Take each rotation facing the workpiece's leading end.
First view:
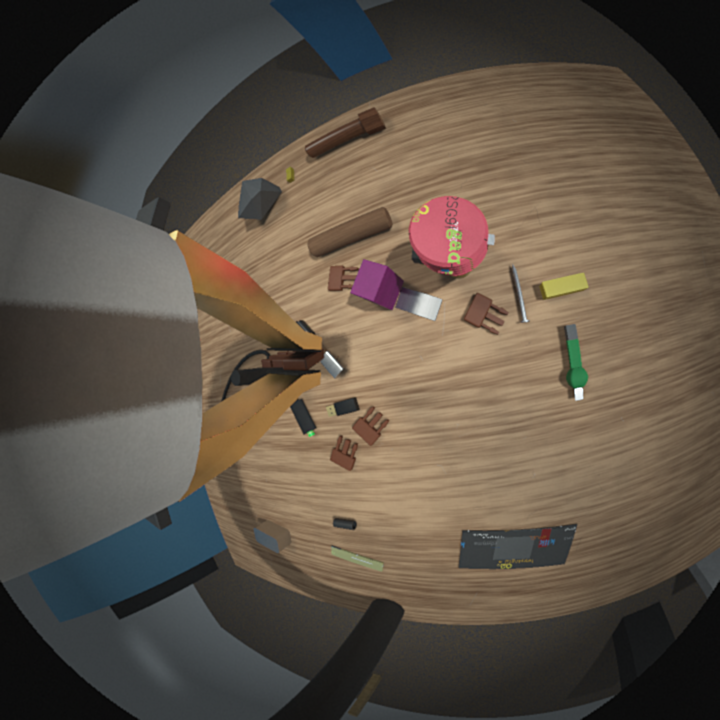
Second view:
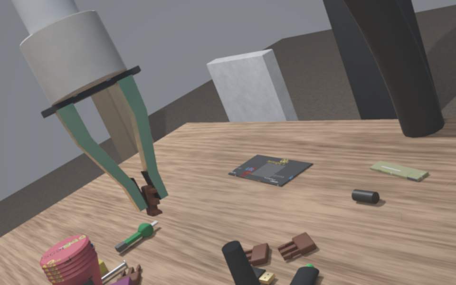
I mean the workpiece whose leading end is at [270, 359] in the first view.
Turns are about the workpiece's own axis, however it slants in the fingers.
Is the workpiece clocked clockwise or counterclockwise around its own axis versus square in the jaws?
Clockwise

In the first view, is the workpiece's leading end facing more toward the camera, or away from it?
Away

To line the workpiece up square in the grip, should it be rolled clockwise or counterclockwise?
Counterclockwise
